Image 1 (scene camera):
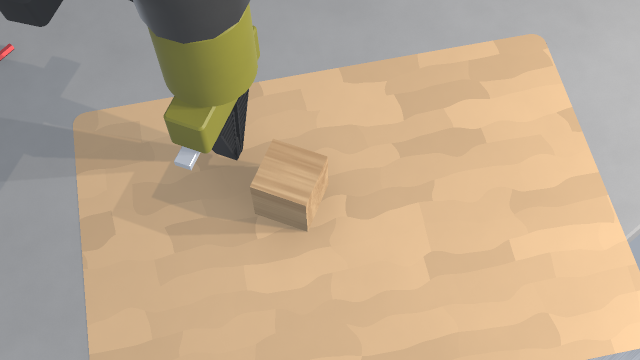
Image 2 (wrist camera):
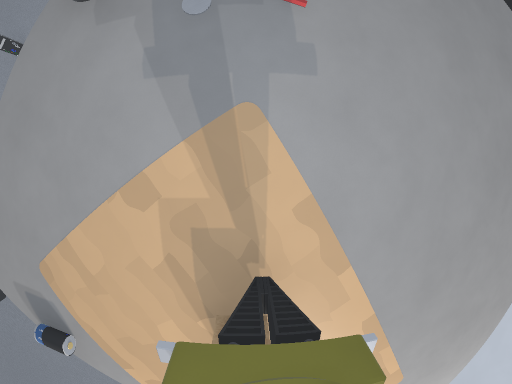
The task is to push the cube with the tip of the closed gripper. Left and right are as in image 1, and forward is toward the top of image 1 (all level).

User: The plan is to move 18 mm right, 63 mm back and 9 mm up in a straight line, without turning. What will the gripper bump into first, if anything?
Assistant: The cube
